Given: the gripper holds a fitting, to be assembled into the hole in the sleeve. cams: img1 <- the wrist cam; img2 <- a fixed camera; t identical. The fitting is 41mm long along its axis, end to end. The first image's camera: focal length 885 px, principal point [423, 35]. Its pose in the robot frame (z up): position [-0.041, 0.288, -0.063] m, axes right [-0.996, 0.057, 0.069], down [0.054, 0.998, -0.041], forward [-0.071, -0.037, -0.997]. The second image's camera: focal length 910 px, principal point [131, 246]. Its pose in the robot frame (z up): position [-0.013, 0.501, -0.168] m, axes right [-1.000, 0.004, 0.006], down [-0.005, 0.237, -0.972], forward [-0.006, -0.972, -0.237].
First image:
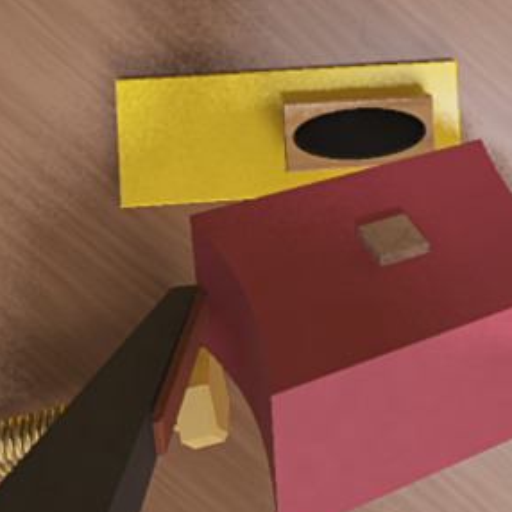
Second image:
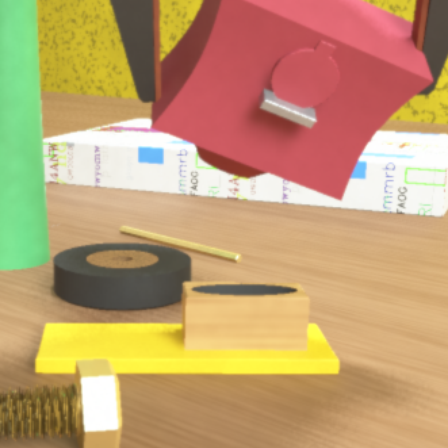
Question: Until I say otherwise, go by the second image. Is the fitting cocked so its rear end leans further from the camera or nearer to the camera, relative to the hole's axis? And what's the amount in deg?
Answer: nearer, 27.1°

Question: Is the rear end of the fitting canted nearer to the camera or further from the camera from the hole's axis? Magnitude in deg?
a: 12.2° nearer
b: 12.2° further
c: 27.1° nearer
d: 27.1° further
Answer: c

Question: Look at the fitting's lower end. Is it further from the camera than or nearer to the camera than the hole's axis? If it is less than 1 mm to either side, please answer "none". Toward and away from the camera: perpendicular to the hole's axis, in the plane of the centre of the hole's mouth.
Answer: nearer

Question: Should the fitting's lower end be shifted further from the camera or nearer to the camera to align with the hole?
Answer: further

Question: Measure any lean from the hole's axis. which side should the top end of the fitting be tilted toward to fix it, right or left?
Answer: left

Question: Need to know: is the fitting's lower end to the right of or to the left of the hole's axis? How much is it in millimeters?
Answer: left, 5.1 mm

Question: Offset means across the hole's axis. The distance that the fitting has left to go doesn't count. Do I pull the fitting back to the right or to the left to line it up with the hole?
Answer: right

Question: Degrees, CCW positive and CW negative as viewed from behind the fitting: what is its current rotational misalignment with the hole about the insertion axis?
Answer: 2.8°

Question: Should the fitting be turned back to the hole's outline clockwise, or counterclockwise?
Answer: clockwise

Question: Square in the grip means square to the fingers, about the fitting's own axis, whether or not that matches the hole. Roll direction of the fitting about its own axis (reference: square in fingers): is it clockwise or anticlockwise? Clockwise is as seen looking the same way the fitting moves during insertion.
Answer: clockwise
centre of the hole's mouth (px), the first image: [359, 133]
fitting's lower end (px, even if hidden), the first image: [321, 201]
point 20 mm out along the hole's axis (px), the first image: [359, 142]
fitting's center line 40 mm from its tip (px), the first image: [452, 394]
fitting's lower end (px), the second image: [225, 166]
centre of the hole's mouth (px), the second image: [244, 289]
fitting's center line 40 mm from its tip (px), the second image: [323, 11]
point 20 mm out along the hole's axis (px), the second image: [247, 204]
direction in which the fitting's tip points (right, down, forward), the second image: [-0.39, 0.67, 0.63]
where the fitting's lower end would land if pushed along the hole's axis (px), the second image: [221, 299]
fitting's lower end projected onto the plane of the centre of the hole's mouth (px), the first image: [329, 177]
